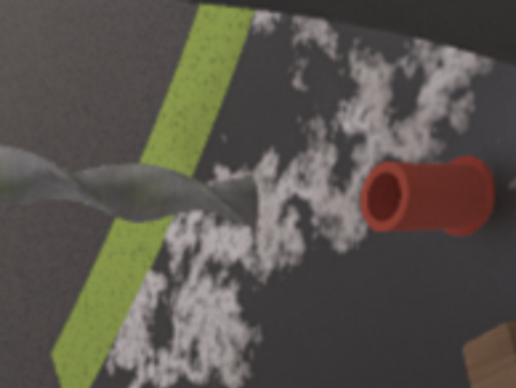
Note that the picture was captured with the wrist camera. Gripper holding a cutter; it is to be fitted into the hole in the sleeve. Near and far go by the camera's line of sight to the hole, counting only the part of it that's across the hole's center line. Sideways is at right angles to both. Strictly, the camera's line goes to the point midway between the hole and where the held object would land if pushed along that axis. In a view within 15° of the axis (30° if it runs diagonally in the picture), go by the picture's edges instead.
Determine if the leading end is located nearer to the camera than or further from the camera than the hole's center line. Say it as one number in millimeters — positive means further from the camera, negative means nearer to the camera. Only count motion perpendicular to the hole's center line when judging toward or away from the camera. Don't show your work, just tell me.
-4.1

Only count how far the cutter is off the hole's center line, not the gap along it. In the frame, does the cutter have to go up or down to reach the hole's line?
It has to go up in the frame.

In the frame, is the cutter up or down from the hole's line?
It's down from the line in the frame.

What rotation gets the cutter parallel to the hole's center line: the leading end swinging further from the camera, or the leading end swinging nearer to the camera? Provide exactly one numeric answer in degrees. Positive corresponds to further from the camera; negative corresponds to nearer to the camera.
0

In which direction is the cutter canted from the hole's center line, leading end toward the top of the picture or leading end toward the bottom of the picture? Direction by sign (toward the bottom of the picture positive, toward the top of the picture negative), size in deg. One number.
0

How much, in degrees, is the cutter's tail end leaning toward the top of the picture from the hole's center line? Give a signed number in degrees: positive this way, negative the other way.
0

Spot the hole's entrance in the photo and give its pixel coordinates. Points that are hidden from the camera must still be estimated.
(383, 196)

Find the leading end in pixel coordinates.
(251, 201)

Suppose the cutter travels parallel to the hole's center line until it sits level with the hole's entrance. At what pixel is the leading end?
(395, 204)

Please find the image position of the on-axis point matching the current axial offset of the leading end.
(241, 192)

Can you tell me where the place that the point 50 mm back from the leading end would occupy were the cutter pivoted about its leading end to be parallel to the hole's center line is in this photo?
(21, 181)
